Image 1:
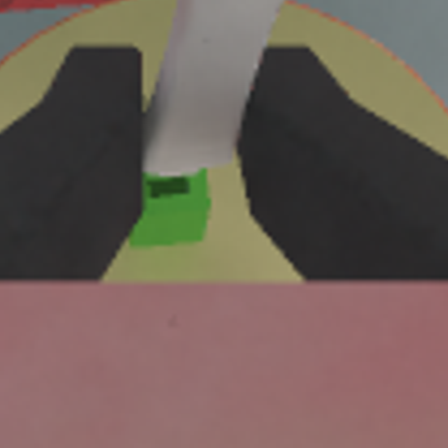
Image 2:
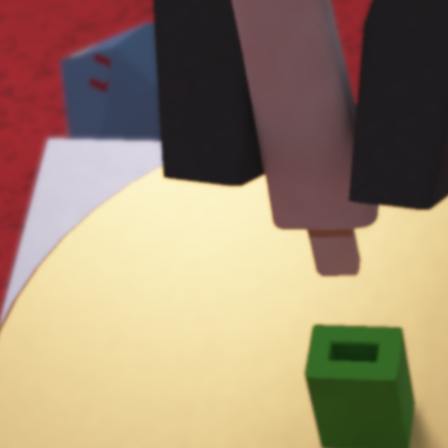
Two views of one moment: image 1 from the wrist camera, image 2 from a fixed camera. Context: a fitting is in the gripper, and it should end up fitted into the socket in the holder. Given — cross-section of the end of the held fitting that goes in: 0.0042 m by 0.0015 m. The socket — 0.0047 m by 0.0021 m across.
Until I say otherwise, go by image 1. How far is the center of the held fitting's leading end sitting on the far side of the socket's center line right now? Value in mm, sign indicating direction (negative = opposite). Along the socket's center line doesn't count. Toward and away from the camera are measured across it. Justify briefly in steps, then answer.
Image 1: leading end at (177, 170), socket at (168, 186)
Image 2: leading end at (339, 271), socket at (353, 351)
Let g be the gap along the axis, d the offset away from image 1's camera, and s the offset to the right in image 1
s ≈ 0.8 mm
In image 1 it looks 1.8 mm out along the axis: 0.33 g + 0.94 d - 0.01 s = 1.8
In image 2 it looks 7.7 mm out along the axis: 0.59 g - 0.69 d + 0.41 s = 7.7
Solving: g = 10.5 mm, d = -1.7 mm
Answer: -1.7
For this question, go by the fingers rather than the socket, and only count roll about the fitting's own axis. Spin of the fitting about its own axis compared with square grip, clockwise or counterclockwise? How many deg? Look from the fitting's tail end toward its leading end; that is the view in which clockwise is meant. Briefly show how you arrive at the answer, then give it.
Across its leading end, its midline runs from (162, 172) to (192, 168)
Square in the fingers, that would run from (162, 170) to (193, 170)
So it's rolled about 9° counterclockwise
Answer: 9° counterclockwise
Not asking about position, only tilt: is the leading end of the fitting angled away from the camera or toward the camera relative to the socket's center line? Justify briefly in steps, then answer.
Leading end at (177, 170)
30 mm back along its center line: (207, 73)
If it were straight, that would be at (194, 54)
The difference has a component of 16.7 px toward the camera
At about 10.28 px/mm, that's 16.7 / 10.28 = 1.6 mm
Its tail end leans asin(1.6 / 30) = 3° that way, so its leading end points away from the camera
Answer: Away
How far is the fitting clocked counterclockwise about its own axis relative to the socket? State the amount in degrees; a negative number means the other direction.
3
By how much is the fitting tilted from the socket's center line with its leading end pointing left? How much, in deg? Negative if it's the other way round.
3
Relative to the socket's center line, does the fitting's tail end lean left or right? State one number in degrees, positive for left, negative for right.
-3
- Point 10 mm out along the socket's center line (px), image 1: (172, 155)
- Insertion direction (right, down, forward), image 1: [-0.03, 0.39, 0.92]
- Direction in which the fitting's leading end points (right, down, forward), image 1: [-0.07, 0.33, 0.94]
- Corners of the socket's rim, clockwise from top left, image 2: (331, 342), (379, 343), (376, 361), (328, 359)
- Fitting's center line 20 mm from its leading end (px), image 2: (307, 122)
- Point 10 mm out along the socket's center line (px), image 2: (341, 290)
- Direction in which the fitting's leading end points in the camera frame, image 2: [0.09, 0.65, 0.76]
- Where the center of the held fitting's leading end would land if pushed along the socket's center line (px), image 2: (352, 335)
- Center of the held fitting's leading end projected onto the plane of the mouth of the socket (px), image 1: (173, 201)
